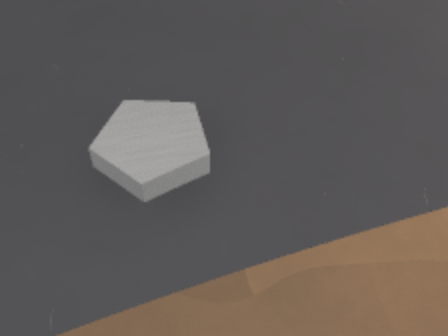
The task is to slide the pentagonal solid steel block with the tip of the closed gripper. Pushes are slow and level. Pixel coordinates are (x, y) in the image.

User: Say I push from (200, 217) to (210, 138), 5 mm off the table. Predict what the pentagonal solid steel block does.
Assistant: It slides, and turns counterclockwise by about 35° (seen from above).

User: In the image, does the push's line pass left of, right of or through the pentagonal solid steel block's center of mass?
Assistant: Right of it

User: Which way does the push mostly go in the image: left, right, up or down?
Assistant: up
